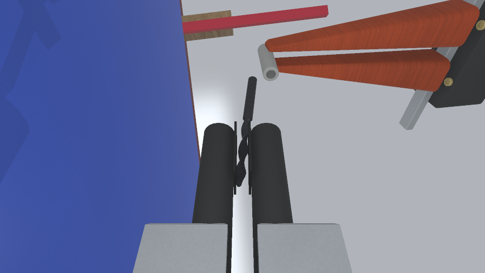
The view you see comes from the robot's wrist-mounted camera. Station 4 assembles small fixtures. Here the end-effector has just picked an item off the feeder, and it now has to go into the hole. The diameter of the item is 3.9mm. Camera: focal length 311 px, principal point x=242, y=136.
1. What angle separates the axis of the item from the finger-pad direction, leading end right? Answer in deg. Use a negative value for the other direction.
6
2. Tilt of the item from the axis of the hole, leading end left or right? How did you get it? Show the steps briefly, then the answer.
Leading end at x=252, y=79
50 mm back along its center line: x=240, y=175
If it were straight, that would be at x=266, y=160
The difference has a component of 30.3 px left
At about 2.97 px/mm, that's 30.3 / 2.97 = 10.2 mm
Its back end leans asin(10.2 / 50) = 12° that way, so its leading end points right
So: Right
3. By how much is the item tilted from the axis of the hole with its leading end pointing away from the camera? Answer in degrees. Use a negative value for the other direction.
-8
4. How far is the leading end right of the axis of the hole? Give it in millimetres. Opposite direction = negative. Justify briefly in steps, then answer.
Leading end at x=252, y=79, hole at x=271, y=74
Gap along the axis ≈ 3.2 mm
Pushed straight in, it lands at x=252, y=75
Its miss has a component of 18.7 px left
Scale that way ≈ 2.22 px/mm
Offset = 18.7 / 2.22 = 8.4 mm
So: -8.4
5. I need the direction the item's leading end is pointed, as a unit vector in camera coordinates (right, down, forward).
[0.11, -0.78, 0.61]
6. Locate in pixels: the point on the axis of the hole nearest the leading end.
x=271, y=78
